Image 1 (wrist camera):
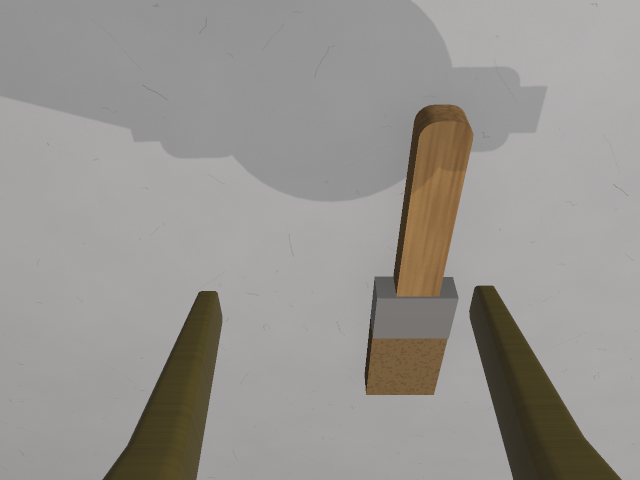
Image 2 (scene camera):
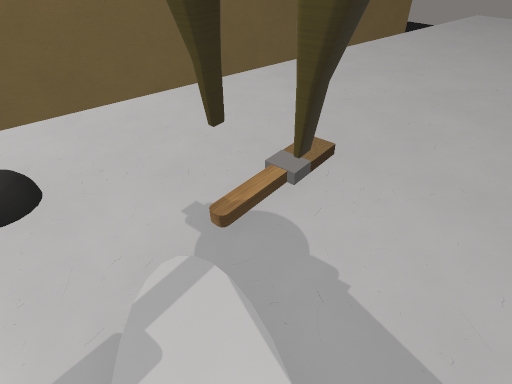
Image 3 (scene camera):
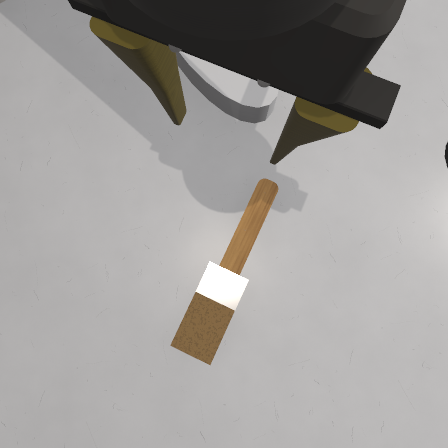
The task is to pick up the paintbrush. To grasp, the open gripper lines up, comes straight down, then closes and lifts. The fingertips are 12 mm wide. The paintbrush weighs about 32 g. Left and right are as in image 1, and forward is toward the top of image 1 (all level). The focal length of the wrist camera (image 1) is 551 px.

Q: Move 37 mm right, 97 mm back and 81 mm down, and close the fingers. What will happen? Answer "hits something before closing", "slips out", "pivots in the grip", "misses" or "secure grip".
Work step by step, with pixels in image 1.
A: Open fingertips: (348, 320) and (476, 317)
Their height above the table: 3 mm
Way in: clear.
The fingers overlap it by 10 mm from their tips.
Width at the pads: 33 mm
Once gripped, the pads press on it head-on.
Weight: about 32 g
Center of mass: (414, 292), 22 mm horizontally from the middle of where it's gripped
The pads can hold that.
Answer: secure grip

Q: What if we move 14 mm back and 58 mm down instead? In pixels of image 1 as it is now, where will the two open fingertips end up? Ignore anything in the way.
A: (248, 205) and (426, 201)

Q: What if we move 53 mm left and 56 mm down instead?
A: (73, 173) and (262, 169)
